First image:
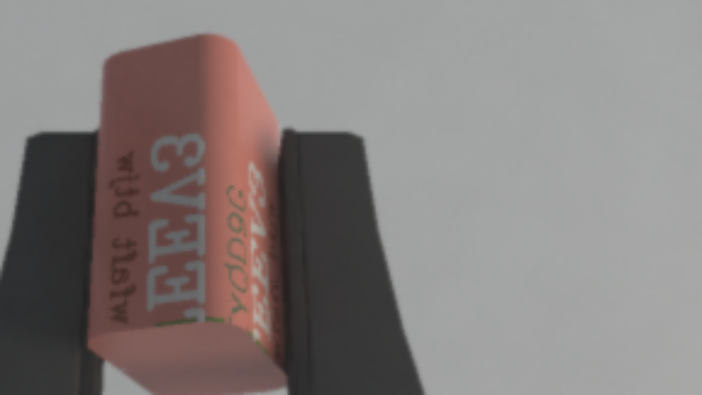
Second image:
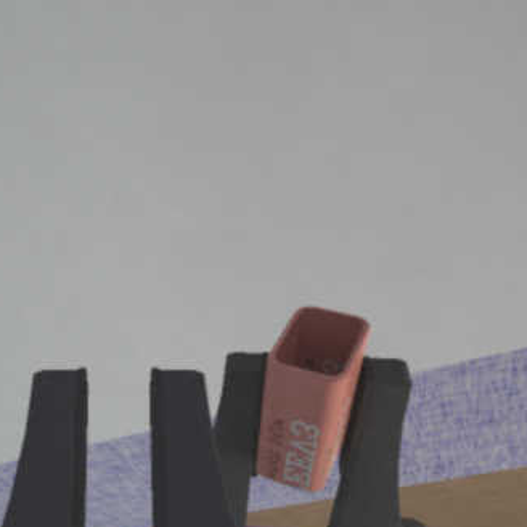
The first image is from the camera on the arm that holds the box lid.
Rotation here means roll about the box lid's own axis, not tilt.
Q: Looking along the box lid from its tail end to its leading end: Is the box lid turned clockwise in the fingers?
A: no
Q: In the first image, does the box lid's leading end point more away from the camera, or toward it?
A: away
